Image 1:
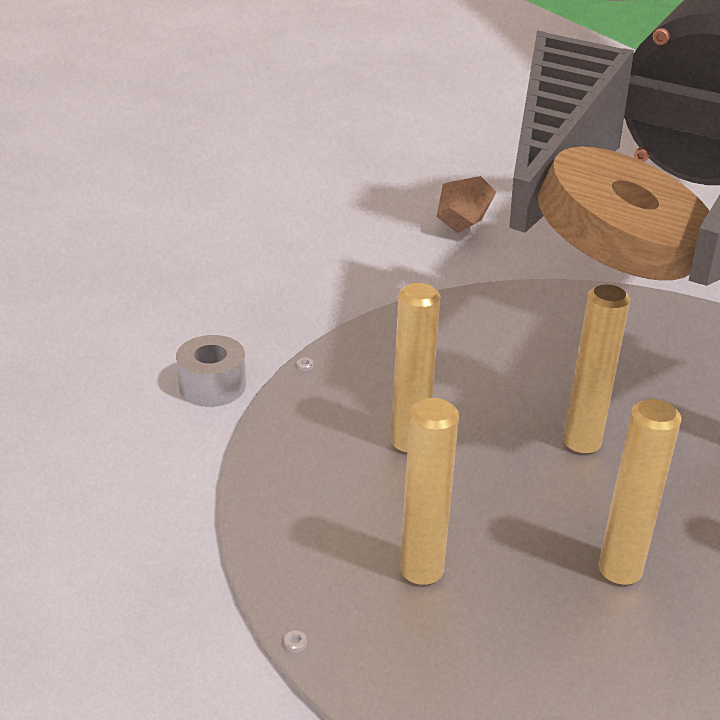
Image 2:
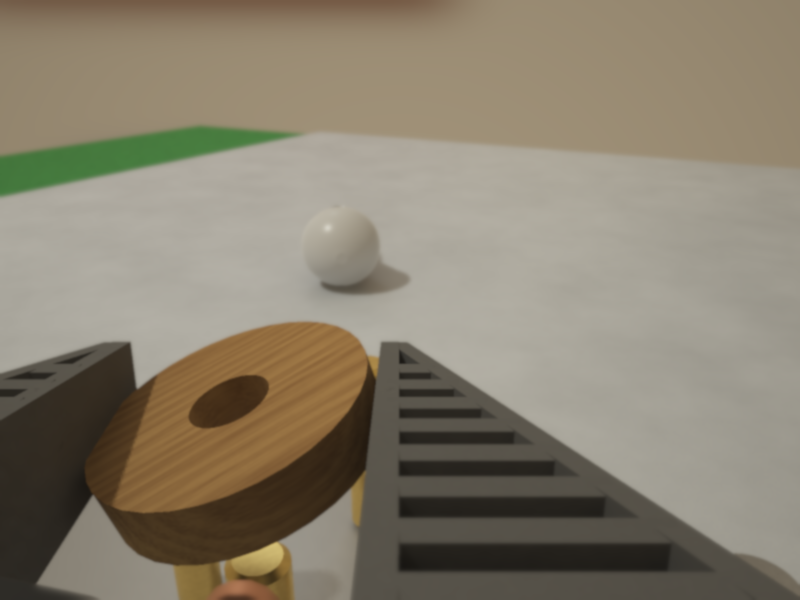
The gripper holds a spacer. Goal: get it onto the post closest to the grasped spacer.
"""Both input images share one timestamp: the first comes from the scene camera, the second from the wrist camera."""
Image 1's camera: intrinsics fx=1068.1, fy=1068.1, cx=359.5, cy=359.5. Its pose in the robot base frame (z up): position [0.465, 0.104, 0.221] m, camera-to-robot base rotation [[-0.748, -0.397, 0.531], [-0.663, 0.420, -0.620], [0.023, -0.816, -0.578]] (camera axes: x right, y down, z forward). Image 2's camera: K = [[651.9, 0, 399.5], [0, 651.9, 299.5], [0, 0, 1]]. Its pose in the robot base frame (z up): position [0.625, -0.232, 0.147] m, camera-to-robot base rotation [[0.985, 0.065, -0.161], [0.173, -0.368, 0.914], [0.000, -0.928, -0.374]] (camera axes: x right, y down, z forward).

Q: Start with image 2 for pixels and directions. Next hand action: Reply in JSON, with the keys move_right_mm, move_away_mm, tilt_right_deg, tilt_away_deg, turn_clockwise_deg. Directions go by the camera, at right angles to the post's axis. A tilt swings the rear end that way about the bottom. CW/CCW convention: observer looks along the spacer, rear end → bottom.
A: {"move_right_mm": -1.2, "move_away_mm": -1.6, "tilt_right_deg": 17, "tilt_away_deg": 1, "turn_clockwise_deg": 0}
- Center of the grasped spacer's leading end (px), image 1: (617, 227)
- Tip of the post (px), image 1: (609, 292)
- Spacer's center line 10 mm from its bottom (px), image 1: (633, 197)
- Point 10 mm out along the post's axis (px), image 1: (615, 262)
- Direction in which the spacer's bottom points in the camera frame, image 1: [-0.30, 0.74, 0.60]
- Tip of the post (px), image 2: (257, 556)
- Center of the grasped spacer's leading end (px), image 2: (253, 450)
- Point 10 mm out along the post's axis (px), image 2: (252, 512)
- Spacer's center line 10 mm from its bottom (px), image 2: (231, 404)
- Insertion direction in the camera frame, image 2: [0.00, 0.93, 0.37]
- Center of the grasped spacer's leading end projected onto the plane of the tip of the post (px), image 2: (263, 549)
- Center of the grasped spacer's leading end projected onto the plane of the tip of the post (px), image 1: (605, 294)
